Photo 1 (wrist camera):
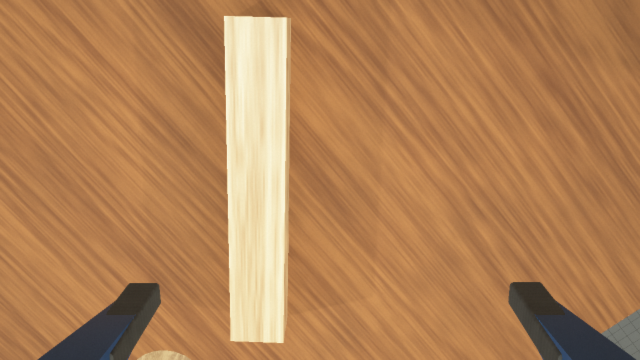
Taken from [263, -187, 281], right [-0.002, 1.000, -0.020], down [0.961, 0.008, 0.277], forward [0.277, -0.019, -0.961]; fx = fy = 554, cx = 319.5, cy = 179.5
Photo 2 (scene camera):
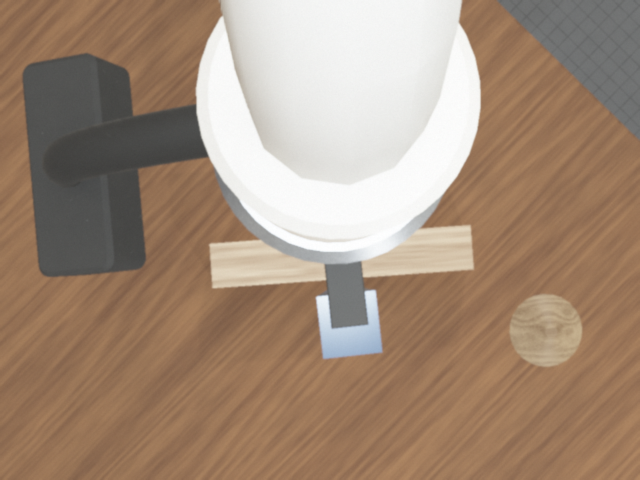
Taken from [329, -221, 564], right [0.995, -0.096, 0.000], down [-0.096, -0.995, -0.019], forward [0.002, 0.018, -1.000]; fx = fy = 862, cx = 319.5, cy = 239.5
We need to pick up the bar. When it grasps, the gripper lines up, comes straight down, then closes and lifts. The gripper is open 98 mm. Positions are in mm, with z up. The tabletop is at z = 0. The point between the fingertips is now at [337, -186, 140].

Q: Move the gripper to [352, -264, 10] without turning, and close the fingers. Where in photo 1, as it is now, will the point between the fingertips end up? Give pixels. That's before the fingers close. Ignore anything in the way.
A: [180, 199]

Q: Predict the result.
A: A finger hits the bar on the way in.
